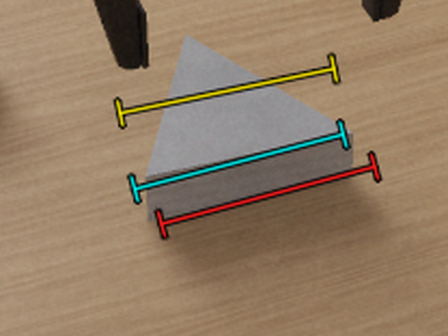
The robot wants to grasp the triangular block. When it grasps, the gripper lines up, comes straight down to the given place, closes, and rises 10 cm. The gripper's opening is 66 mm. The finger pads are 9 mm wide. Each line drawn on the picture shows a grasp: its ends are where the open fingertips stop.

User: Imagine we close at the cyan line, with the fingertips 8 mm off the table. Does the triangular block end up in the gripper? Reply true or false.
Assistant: true
